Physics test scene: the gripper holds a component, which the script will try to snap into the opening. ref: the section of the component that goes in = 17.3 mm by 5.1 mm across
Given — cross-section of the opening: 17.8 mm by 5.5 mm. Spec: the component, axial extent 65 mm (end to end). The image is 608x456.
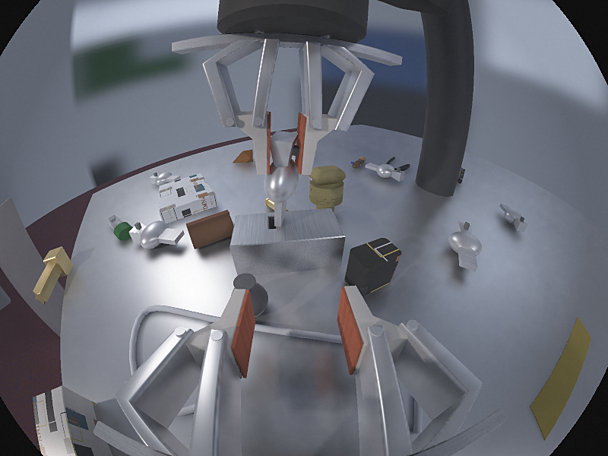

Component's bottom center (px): (280, 219)
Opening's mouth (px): (272, 221)
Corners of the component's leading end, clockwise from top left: (279, 212), (285, 213), (280, 227), (274, 226)
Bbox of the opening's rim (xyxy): [268, 215, 276, 228]
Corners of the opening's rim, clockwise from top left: (268, 216), (275, 215), (276, 228), (268, 228)
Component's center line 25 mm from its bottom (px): (281, 192)
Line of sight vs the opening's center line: 57 deg
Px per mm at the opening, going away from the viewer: 0.7
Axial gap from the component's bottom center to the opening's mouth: 1 mm
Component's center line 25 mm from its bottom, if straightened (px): (278, 189)
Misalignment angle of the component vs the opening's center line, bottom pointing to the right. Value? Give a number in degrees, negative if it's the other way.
-4
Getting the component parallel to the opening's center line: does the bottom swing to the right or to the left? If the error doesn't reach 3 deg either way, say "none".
Right
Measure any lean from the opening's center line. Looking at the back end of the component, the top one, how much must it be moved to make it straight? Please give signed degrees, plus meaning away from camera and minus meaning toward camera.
+8°
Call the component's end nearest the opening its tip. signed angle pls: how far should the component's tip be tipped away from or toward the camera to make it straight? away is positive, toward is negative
-8°
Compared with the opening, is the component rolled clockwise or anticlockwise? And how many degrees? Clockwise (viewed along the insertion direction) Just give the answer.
17 deg clockwise
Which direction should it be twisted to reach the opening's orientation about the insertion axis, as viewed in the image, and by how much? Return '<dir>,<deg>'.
counterclockwise,17
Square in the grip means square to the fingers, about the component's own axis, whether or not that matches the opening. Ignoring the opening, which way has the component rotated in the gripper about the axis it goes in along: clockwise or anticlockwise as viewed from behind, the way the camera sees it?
clockwise
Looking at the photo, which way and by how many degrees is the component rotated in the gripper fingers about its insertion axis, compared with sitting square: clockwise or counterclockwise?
clockwise, 16°
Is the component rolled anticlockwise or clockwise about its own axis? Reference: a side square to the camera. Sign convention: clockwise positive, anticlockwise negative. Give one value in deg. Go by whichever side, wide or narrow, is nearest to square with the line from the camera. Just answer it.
12
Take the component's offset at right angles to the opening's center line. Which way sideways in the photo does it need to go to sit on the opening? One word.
left
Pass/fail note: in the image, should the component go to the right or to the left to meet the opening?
To the left
